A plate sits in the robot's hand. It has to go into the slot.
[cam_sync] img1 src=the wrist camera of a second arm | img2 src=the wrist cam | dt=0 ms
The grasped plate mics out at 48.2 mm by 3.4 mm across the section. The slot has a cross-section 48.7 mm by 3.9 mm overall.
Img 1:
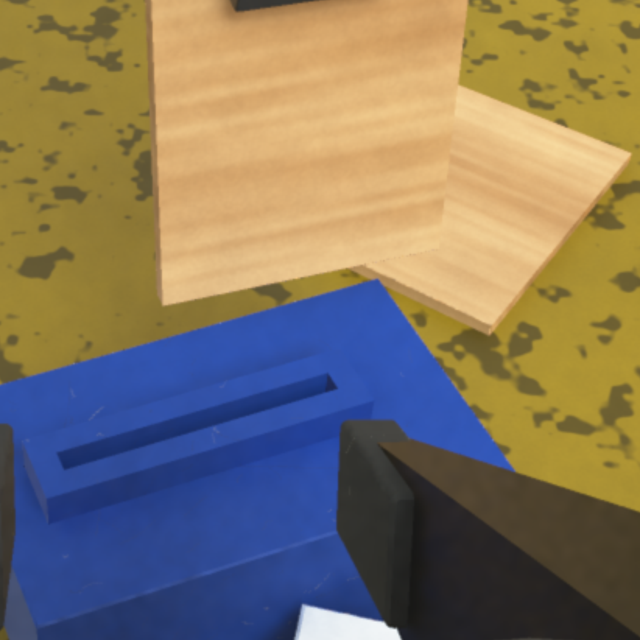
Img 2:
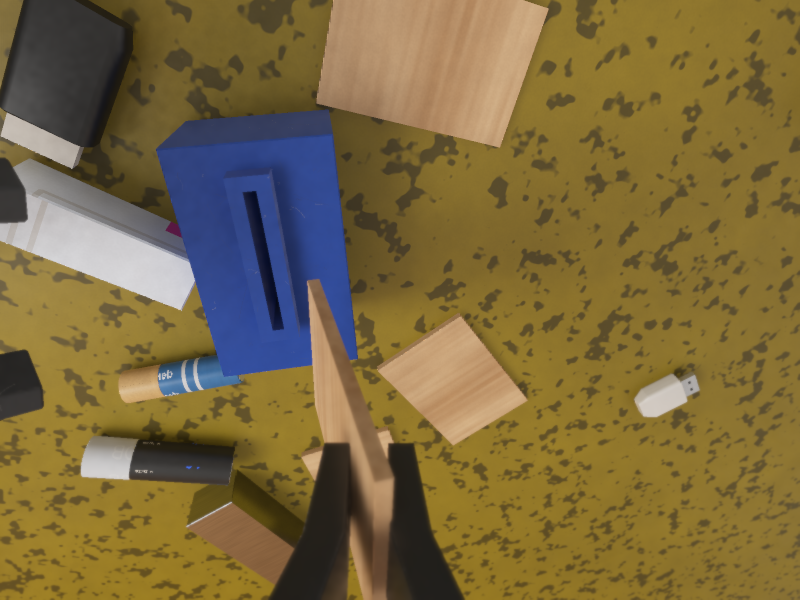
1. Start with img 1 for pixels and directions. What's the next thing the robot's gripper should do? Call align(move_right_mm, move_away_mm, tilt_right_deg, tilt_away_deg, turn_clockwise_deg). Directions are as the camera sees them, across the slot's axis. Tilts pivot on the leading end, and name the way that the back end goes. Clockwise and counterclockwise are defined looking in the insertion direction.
align(-14.2, -22.0, 3, -9, -5)
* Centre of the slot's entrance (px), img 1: [199, 420]
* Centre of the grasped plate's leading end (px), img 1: [299, 272]
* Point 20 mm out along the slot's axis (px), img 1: [203, 337]
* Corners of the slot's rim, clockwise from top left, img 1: [56, 452], [328, 372], [338, 388], [63, 470]
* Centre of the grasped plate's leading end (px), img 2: [316, 346]
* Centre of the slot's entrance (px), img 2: [265, 266]
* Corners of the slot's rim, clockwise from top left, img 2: [242, 192], [256, 190], [284, 329], [272, 330]
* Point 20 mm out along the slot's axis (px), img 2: [259, 299]
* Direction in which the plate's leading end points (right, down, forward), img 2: [-0.30, -0.49, 0.82]
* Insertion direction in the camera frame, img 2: [-0.15, -0.50, 0.85]
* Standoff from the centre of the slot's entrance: 14 mm
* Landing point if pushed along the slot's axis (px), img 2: [316, 321]
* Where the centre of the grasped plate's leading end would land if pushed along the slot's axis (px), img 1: [291, 331]
